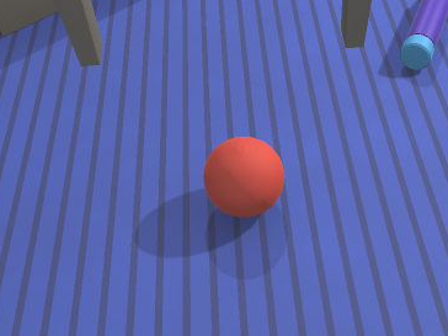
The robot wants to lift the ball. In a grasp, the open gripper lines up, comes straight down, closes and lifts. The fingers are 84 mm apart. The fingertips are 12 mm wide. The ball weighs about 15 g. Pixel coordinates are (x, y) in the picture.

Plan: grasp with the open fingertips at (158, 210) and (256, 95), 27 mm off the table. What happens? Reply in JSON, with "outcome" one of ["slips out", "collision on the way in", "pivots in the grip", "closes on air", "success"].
{"outcome": "slips out"}
